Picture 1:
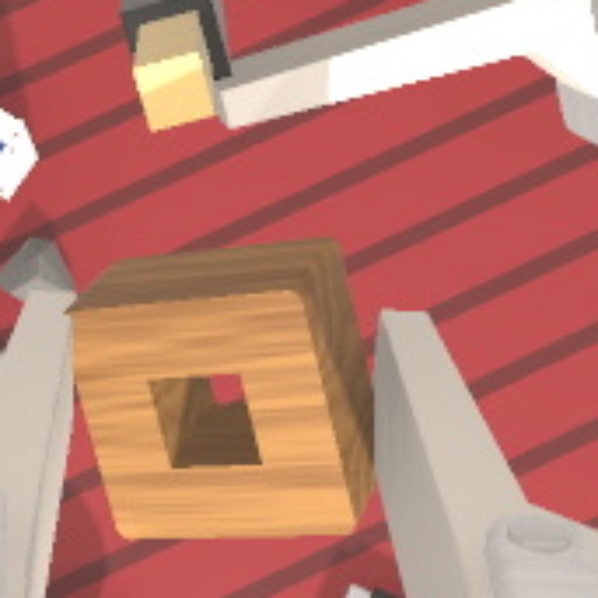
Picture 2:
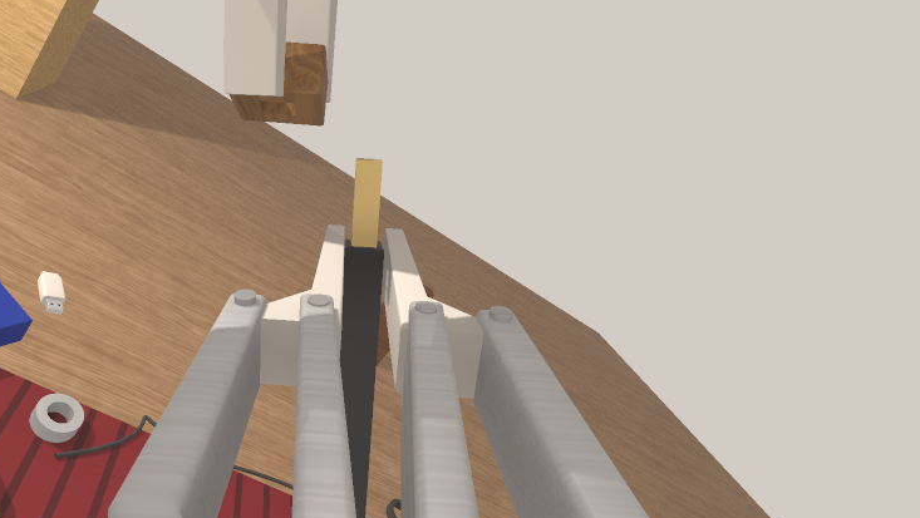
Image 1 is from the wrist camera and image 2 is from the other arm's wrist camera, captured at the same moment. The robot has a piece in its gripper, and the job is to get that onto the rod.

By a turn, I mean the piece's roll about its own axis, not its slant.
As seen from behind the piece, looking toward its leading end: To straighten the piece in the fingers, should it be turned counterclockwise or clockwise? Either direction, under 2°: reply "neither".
clockwise
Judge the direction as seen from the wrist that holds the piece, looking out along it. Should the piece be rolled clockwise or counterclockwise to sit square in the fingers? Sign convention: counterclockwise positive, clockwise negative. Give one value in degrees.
-18
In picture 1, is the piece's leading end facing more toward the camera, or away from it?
away
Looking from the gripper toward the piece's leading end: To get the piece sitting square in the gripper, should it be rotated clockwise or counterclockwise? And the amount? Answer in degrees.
clockwise, 18°
